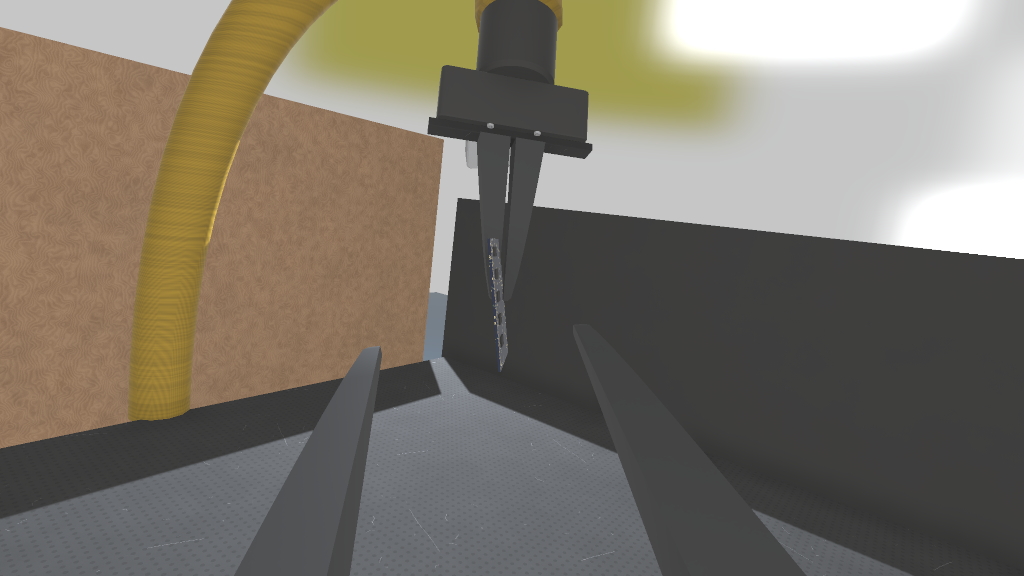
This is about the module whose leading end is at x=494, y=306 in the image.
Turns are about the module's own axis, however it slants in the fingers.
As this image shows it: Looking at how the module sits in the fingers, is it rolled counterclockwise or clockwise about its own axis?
Counterclockwise
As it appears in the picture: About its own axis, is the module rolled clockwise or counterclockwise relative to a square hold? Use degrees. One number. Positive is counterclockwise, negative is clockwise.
11.4
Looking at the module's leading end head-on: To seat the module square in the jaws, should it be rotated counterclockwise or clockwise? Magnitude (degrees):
Clockwise, 11.4°
